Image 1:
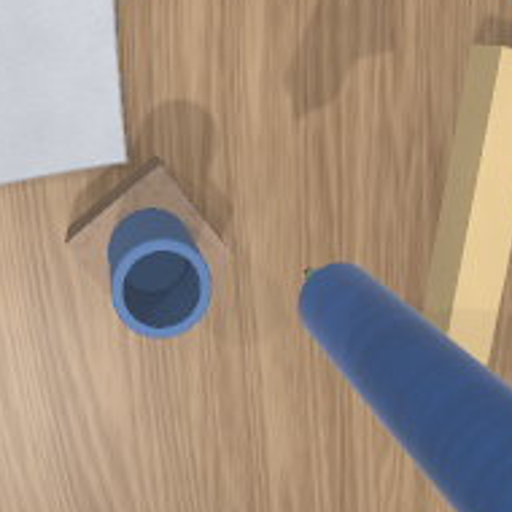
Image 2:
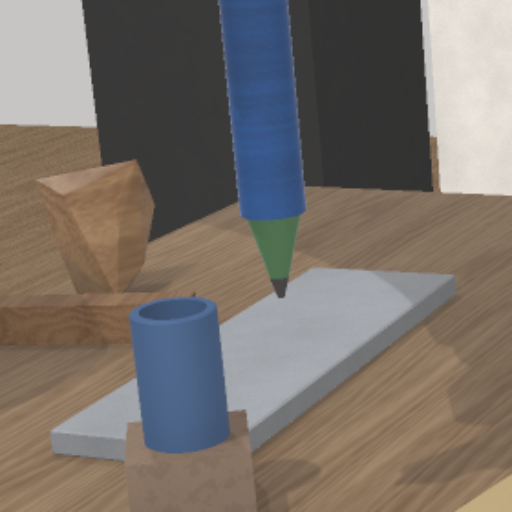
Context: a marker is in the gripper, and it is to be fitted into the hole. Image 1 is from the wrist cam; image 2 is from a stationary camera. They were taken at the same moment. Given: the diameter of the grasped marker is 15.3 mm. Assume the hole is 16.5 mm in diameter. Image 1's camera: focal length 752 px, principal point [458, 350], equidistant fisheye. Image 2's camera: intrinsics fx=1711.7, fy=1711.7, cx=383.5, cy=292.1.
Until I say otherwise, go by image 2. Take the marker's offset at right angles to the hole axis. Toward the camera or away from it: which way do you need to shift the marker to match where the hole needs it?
Away
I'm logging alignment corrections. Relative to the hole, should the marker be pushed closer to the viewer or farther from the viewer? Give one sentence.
It should be pushed farther from the viewer.
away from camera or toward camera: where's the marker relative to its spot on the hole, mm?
toward camera, 15.4 mm
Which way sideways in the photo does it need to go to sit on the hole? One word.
left
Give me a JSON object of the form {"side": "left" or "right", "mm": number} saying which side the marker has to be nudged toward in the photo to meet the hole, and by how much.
{"side": "left", "mm": 25.7}
